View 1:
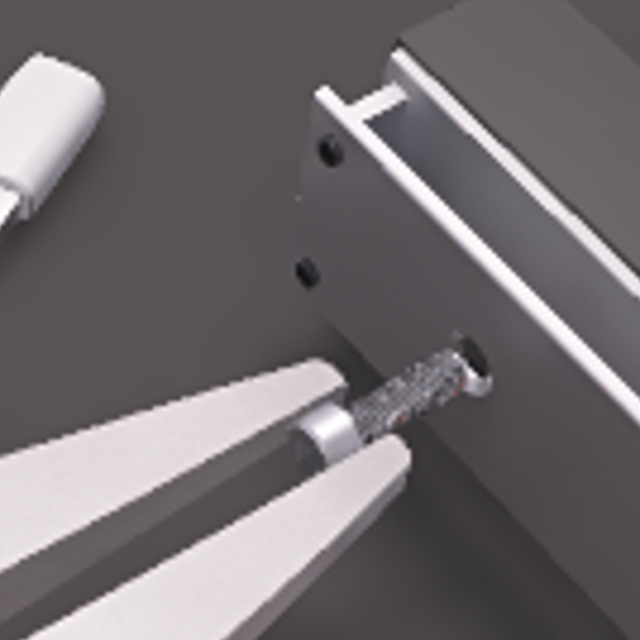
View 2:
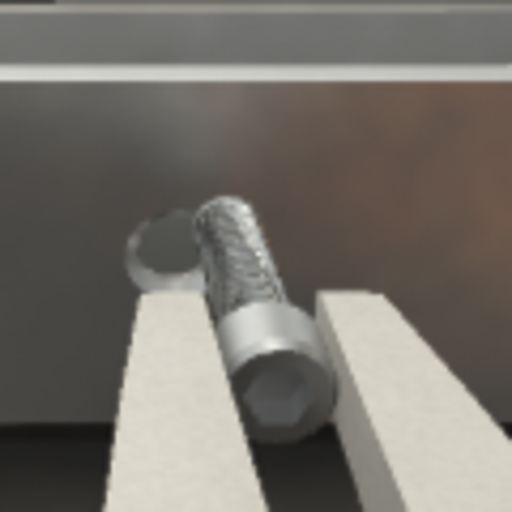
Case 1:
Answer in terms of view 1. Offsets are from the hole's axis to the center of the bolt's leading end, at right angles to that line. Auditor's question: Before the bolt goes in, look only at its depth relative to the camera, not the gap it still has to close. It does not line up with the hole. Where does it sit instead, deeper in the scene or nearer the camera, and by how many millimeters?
Nearer the camera, 7.7 mm

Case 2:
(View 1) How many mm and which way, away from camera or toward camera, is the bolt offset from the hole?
7.7 mm toward the camera.

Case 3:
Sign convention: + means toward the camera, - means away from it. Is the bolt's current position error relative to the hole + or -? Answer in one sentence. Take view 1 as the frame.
The error is +.
